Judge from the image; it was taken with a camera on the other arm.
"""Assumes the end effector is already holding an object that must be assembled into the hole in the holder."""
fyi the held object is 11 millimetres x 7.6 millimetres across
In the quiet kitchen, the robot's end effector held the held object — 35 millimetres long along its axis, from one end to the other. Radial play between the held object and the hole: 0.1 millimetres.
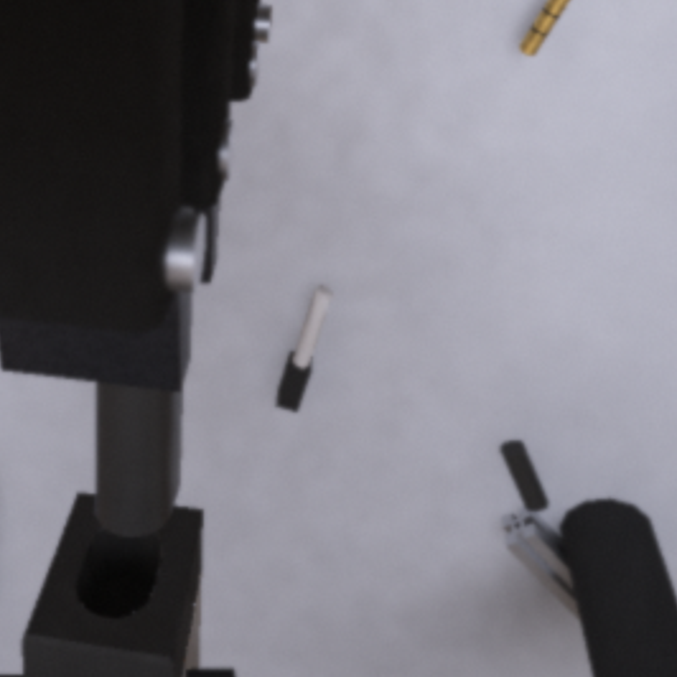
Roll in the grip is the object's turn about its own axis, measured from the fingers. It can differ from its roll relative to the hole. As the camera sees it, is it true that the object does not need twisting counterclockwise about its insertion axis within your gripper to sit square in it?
No
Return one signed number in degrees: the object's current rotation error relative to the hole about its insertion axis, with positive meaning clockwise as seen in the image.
3
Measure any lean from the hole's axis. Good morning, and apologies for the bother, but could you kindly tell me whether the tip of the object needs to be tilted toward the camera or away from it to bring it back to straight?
Away
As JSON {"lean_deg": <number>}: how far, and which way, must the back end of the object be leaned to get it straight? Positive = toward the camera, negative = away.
{"lean_deg": 3}
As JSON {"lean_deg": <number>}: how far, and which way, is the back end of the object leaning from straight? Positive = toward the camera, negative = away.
{"lean_deg": -3}
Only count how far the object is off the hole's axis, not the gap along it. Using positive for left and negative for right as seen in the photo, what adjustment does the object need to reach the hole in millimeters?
+1.9 mm
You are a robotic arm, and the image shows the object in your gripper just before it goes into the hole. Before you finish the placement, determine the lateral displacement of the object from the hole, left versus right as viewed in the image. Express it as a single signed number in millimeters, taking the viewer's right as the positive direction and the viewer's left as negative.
+1.9 mm
